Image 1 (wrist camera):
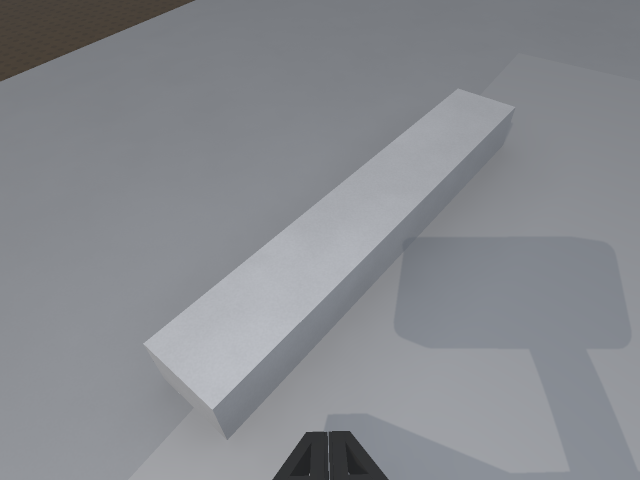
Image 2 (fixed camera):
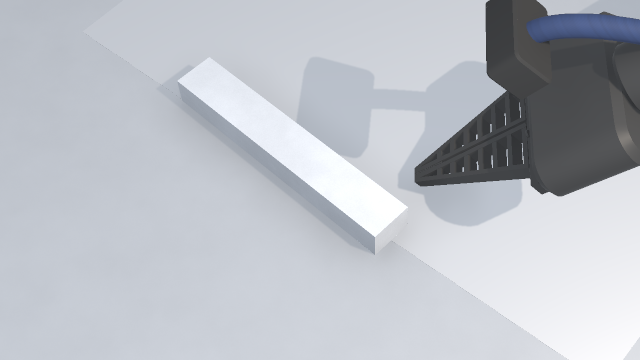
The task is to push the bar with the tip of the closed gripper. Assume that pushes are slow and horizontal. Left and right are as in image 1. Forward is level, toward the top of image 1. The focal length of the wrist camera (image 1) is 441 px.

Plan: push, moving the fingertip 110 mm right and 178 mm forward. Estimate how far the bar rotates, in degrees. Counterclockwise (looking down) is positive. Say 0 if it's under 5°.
0

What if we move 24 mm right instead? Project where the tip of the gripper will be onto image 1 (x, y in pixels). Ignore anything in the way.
[414, 442]

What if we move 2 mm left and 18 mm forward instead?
[322, 383]

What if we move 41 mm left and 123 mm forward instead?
[237, 172]
